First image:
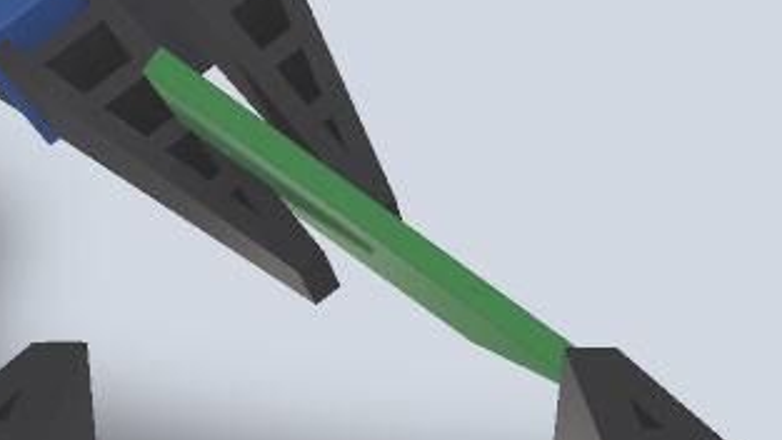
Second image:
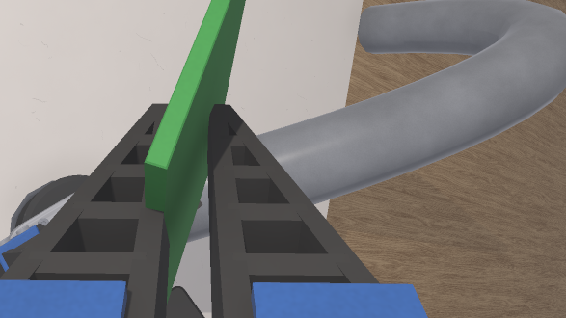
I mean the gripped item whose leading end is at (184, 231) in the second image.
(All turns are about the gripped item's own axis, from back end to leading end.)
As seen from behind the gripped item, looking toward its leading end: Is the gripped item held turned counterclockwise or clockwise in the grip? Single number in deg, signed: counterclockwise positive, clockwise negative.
-16.6
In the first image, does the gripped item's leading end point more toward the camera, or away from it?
toward
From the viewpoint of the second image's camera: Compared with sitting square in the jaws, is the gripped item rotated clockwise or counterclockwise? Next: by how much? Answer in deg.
clockwise, 16.6°
